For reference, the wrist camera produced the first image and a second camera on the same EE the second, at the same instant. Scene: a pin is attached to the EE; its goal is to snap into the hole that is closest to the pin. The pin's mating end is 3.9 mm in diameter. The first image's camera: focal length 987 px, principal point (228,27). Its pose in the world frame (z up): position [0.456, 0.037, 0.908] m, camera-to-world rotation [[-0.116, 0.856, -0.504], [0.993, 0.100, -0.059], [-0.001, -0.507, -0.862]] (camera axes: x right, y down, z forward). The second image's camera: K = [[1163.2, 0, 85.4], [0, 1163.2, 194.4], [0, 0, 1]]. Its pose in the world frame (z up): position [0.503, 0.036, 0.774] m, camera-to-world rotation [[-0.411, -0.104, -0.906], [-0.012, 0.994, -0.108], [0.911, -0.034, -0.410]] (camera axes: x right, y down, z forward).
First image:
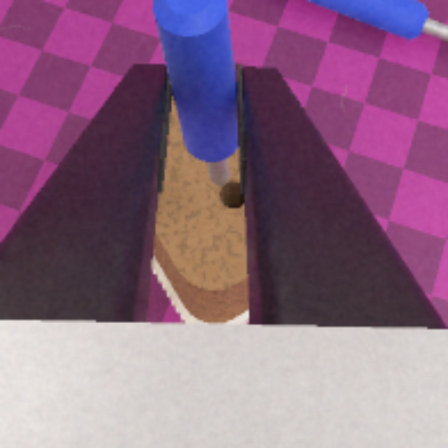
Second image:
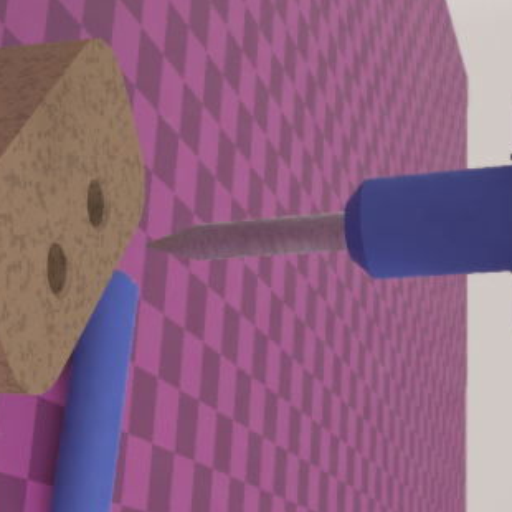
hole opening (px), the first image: (233,193)
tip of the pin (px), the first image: (221,186)
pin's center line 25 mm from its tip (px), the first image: (211,132)
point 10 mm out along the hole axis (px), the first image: (234,175)
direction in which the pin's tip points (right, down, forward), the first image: [0.06, 0.50, 0.86]
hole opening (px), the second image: (60,268)
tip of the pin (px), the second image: (147,246)
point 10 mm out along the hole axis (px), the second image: (142,267)
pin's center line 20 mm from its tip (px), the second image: (333,231)
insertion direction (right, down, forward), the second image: [-0.91, 0.03, 0.41]
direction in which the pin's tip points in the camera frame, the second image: [-0.91, 0.09, 0.41]
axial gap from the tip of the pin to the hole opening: 12 mm
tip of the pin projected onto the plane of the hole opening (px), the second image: (48,247)
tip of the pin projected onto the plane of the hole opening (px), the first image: (221,207)
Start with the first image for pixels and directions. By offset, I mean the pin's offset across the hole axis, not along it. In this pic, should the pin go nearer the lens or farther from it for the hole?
Farther
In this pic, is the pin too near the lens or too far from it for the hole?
Too near
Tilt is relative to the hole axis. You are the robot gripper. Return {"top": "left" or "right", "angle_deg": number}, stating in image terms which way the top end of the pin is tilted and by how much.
{"top": "left", "angle_deg": 3}
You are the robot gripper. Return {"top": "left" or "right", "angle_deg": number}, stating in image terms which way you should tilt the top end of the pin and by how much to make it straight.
{"top": "right", "angle_deg": 3}
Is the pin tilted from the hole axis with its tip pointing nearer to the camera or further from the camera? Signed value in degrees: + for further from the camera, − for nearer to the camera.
0
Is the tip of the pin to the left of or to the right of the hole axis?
left
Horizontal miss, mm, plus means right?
-2 mm
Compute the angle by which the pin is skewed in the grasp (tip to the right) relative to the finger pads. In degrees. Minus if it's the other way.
5
